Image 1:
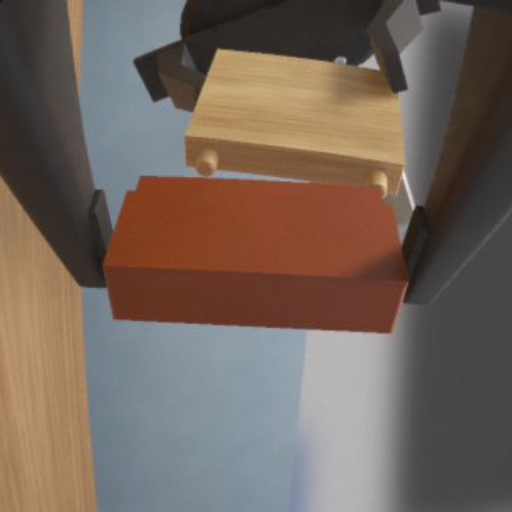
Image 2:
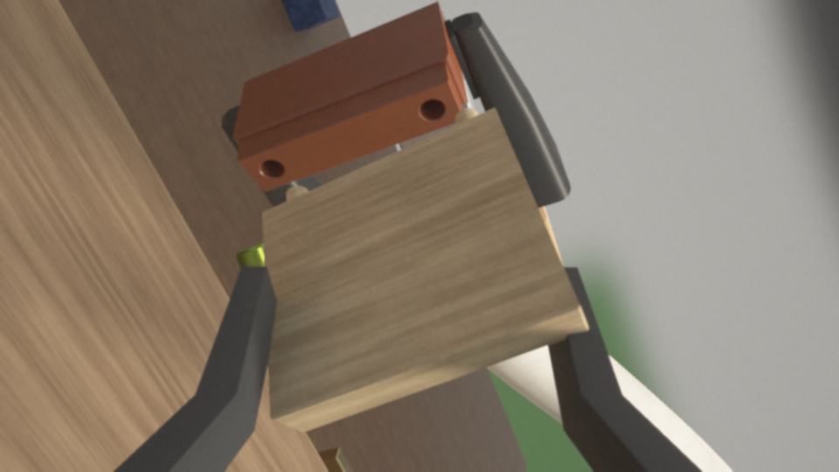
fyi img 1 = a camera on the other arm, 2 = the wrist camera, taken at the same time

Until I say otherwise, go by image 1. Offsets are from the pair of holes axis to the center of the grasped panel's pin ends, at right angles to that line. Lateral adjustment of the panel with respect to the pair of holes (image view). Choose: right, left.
Left

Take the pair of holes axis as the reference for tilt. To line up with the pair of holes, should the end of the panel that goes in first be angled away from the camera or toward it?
toward

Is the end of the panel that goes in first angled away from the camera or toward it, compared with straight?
away

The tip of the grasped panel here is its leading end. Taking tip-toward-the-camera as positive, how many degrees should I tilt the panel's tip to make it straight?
6 degrees

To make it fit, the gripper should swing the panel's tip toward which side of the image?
Right

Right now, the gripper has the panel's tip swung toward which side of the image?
Left
